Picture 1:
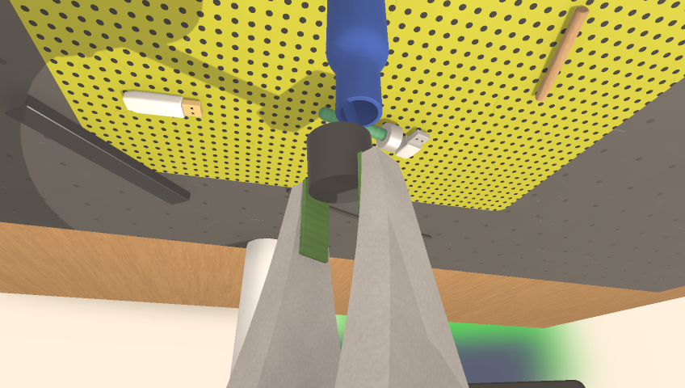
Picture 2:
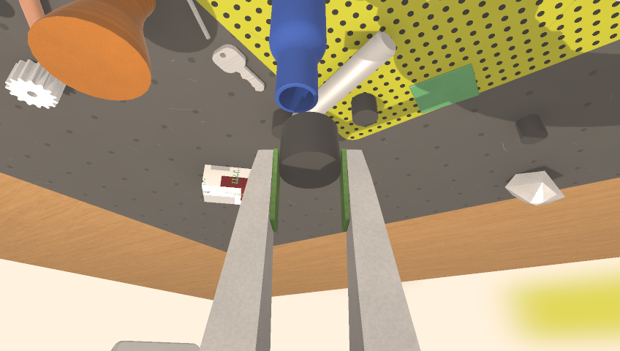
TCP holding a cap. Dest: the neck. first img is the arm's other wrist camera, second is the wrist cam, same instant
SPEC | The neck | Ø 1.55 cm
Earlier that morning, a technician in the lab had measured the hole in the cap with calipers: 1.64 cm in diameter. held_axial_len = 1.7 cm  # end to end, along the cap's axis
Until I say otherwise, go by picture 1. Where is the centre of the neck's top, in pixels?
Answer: (358, 113)
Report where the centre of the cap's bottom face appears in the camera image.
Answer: (338, 139)
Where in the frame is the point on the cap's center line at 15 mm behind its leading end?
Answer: (342, 183)
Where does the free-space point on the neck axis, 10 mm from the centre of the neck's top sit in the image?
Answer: (359, 138)
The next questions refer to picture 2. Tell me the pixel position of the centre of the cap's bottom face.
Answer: (309, 132)
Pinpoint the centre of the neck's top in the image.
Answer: (296, 99)
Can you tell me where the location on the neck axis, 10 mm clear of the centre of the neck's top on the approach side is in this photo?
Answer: (296, 121)
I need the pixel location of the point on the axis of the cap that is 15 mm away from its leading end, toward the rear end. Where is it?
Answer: (309, 165)
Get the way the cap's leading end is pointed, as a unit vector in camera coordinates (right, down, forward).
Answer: [-0.01, -0.82, 0.57]
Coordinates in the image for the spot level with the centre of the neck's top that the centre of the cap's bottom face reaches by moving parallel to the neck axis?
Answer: (309, 108)
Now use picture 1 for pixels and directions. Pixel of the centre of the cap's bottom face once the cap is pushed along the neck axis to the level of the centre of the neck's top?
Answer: (339, 112)
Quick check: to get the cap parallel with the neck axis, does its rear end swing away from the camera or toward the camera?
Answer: toward
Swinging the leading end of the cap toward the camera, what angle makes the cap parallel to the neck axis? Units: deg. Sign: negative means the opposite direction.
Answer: -5
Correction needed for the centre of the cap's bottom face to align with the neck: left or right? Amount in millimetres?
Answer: right, 6.5 mm
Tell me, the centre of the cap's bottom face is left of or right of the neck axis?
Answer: left
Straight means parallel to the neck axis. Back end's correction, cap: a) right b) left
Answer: b
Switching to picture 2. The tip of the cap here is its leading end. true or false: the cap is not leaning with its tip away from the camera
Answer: false
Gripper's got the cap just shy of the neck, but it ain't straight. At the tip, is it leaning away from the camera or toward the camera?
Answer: Away
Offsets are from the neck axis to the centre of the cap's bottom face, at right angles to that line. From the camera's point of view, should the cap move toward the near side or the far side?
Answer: Toward the near side.
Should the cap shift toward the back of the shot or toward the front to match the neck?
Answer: Toward the front
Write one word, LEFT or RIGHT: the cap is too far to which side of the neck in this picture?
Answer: RIGHT
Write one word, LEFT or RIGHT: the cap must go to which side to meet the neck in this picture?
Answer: LEFT
